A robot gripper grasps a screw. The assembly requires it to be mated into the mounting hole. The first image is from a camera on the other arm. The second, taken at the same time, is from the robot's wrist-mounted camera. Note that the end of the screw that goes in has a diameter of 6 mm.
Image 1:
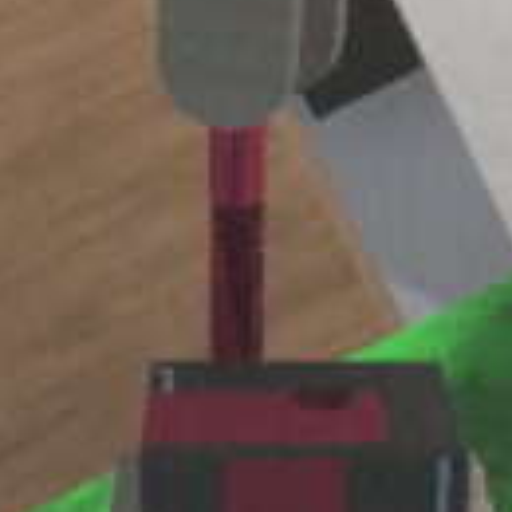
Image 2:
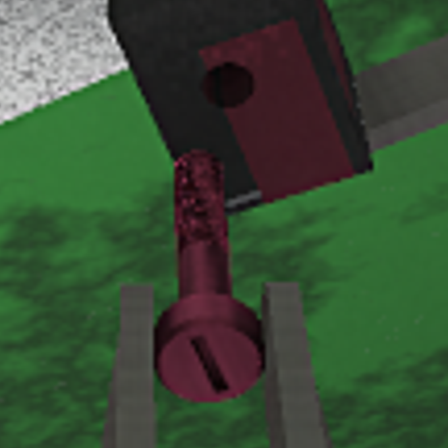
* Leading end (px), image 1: (236,356)
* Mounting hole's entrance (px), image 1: (323,397)
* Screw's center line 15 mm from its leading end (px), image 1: (237,222)
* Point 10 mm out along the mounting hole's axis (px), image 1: (325,306)
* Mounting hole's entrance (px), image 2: (228,85)
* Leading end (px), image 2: (197,169)
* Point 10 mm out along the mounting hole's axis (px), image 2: (233,133)
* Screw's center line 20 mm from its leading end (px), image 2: (204,275)
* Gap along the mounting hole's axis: 2 mm
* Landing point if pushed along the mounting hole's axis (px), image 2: (197,162)
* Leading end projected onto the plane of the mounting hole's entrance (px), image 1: (236,369)

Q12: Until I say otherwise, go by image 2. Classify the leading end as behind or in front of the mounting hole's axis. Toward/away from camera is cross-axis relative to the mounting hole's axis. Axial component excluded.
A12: Behind

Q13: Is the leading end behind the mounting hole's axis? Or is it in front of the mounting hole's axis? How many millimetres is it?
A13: Behind, 10 mm

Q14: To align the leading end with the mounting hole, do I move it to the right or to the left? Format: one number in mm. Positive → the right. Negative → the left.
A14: 4

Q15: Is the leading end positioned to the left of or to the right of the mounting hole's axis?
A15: Left

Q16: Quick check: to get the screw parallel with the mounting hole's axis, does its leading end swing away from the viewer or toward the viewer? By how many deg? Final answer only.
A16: 0°

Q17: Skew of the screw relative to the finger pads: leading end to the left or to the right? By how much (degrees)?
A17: 0°

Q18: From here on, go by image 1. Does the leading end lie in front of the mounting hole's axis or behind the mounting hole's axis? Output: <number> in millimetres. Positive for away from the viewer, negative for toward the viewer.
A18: 7
